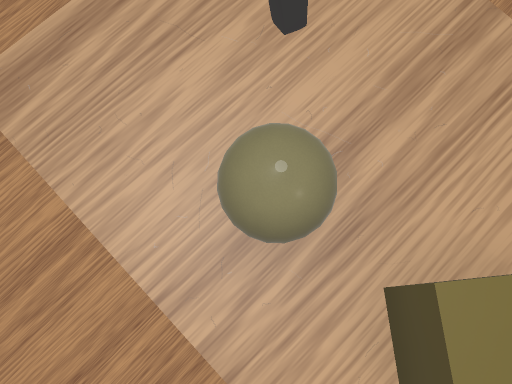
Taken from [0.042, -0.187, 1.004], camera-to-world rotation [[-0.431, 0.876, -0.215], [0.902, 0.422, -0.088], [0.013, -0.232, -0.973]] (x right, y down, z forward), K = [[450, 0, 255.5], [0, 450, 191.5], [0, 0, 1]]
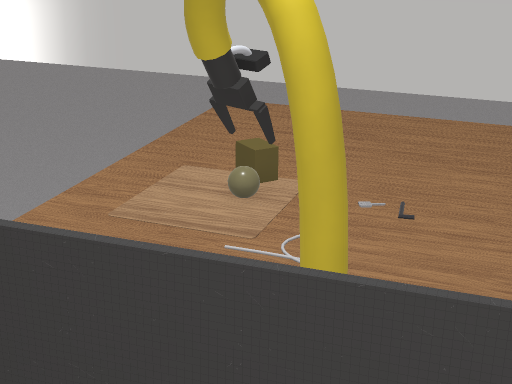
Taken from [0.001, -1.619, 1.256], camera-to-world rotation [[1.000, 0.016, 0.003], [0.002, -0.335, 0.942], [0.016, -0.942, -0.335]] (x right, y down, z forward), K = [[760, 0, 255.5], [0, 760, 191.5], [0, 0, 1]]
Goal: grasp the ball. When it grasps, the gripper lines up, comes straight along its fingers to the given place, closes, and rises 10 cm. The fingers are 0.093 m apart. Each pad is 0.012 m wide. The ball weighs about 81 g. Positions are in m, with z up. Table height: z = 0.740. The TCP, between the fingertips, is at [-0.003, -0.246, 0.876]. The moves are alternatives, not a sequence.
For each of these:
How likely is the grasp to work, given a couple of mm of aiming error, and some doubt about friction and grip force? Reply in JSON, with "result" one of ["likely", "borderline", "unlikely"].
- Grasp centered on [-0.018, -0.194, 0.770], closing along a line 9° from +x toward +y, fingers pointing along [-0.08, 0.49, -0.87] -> {"result": "likely"}
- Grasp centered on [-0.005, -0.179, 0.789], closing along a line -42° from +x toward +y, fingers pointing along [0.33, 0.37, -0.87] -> {"result": "unlikely"}
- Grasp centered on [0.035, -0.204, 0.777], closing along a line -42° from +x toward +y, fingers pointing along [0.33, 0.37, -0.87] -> {"result": "unlikely"}
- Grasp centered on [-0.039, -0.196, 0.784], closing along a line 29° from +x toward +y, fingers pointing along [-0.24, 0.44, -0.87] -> {"result": "borderline"}
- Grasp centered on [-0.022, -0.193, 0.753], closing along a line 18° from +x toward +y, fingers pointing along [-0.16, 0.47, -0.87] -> {"result": "likely"}
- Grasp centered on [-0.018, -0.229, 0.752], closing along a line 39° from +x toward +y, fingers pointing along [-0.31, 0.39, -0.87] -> {"result": "unlikely"}
